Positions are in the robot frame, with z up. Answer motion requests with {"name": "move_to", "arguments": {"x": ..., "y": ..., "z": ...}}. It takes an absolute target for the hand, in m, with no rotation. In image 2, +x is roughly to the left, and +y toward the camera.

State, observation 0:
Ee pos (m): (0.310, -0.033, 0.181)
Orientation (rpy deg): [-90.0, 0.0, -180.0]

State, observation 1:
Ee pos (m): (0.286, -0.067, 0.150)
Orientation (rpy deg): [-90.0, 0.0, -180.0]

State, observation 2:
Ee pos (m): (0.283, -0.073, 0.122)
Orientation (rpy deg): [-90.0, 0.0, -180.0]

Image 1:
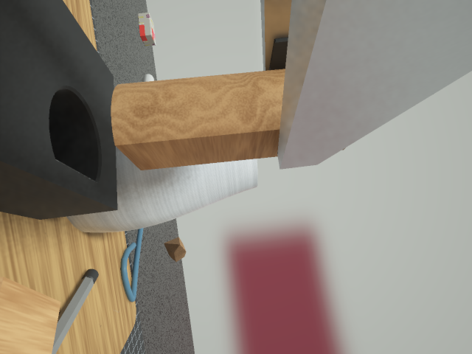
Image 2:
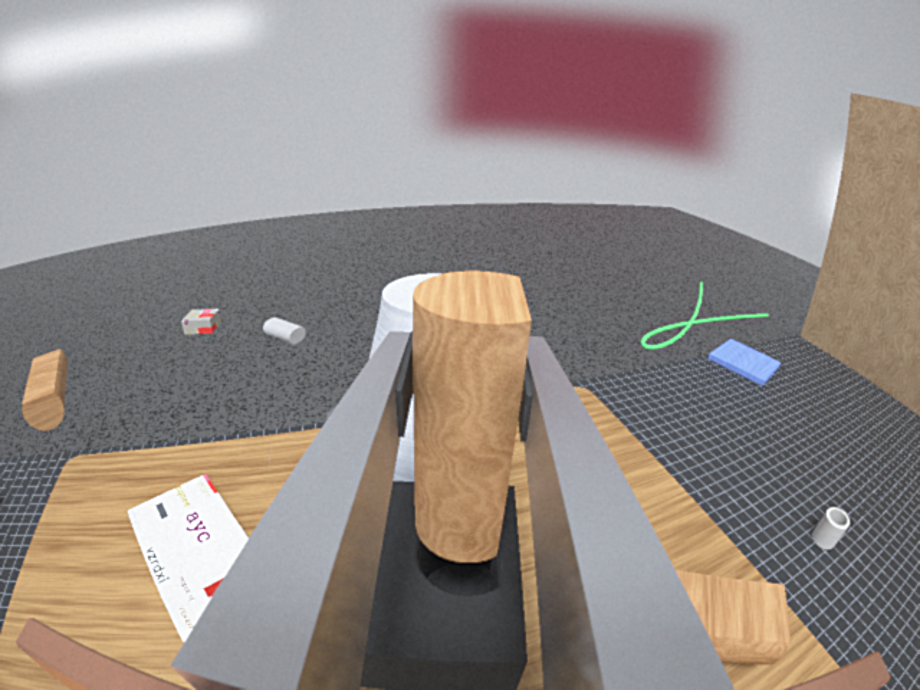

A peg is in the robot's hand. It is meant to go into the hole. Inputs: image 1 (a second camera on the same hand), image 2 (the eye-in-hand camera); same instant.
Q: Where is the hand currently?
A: (0.283, -0.073, 0.122)
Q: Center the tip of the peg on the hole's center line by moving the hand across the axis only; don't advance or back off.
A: {"name": "move_to", "arguments": {"x": 0.282, "y": -0.073, "z": 0.122}}
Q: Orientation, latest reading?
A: [-90.0, 0.0, -180.0]
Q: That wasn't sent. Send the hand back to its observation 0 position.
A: {"name": "move_to", "arguments": {"x": 0.310, "y": -0.033, "z": 0.181}}
